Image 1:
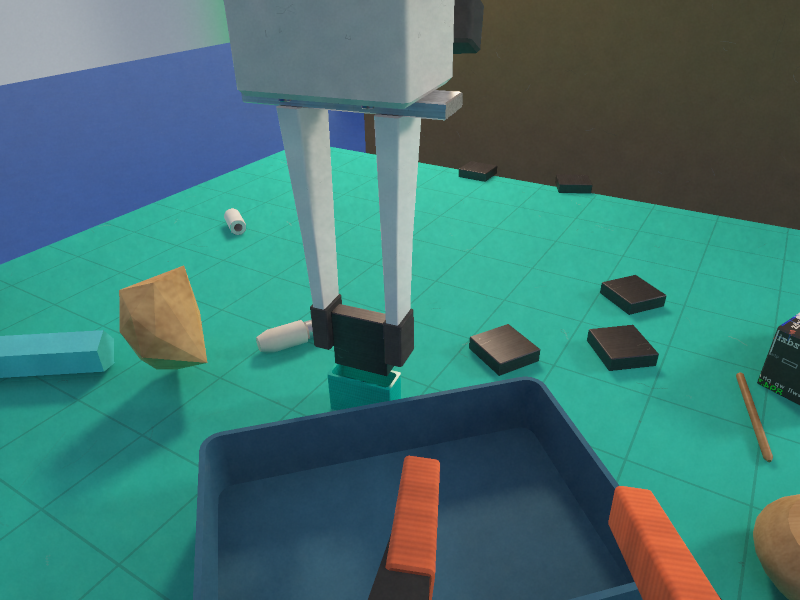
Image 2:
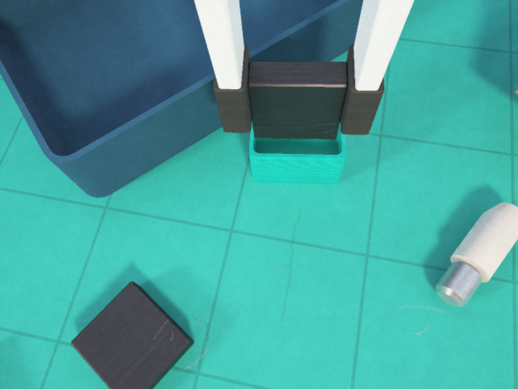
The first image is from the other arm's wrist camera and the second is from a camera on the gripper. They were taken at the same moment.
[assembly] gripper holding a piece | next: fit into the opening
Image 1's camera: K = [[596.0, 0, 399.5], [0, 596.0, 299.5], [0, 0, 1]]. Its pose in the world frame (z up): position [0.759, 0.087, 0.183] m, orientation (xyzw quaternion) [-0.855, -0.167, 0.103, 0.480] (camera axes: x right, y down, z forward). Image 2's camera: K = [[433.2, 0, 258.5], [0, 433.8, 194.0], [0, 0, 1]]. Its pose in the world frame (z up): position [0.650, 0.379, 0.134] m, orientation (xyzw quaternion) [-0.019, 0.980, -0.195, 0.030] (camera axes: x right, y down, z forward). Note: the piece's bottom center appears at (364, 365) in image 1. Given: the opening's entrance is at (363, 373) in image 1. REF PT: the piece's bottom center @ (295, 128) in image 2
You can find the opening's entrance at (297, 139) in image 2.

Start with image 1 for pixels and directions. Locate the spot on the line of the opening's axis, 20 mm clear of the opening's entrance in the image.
(361, 341)
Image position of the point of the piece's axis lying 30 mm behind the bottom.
(361, 314)
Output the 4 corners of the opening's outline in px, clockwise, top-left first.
(341, 359), (397, 373), (388, 388), (330, 373)
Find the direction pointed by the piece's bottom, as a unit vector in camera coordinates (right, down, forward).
[0.01, 0.86, 0.52]
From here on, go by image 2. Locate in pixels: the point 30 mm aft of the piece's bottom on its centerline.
(297, 74)
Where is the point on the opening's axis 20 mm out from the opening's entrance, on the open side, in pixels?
(299, 108)
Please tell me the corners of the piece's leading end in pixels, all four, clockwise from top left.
(256, 118), (334, 119), (335, 138), (255, 137)
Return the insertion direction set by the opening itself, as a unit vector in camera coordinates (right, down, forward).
[0.05, 0.38, 0.92]
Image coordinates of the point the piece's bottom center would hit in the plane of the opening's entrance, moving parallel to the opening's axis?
(294, 136)
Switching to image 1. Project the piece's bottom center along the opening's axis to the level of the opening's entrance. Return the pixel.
(364, 374)
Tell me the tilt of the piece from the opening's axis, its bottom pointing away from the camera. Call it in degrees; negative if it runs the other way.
0
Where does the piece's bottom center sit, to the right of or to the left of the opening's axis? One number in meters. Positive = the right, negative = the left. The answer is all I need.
0.001
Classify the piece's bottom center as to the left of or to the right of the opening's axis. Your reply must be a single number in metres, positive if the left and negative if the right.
-0.001
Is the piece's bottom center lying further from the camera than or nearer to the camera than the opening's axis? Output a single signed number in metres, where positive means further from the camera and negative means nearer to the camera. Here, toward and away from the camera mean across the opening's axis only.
-0.001
